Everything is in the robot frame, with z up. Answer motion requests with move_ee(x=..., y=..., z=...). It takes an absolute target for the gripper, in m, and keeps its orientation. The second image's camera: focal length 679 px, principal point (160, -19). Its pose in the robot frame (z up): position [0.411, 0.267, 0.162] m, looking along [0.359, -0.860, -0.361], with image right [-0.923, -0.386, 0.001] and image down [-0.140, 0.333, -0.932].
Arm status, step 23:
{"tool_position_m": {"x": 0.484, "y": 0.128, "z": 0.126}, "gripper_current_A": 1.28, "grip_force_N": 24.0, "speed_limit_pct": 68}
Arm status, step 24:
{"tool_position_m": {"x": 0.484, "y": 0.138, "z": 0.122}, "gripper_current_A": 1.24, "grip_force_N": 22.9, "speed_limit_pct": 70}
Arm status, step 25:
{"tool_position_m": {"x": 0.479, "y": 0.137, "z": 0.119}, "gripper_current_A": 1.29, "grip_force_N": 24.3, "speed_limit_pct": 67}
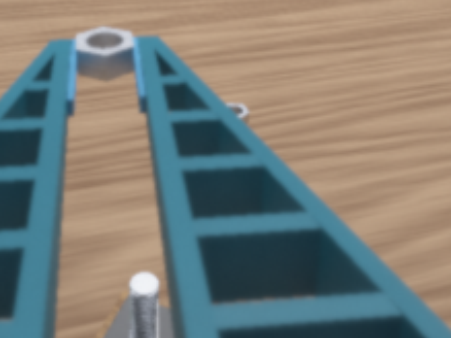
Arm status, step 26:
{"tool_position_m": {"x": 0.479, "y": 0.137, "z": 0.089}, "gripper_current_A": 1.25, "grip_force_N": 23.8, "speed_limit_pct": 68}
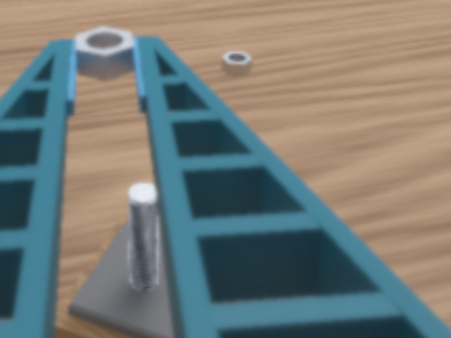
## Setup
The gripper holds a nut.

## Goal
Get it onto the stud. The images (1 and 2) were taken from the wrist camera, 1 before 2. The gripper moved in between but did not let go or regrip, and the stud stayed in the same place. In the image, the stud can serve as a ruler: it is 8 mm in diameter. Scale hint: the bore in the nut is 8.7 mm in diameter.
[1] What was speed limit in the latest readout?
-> 68%
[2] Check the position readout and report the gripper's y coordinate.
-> 0.137
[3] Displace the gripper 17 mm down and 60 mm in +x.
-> move_ee(x=0.539, y=0.137, z=0.072)
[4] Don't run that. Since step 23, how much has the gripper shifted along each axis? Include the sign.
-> {"x": -0.005, "y": 0.009, "z": -0.037}
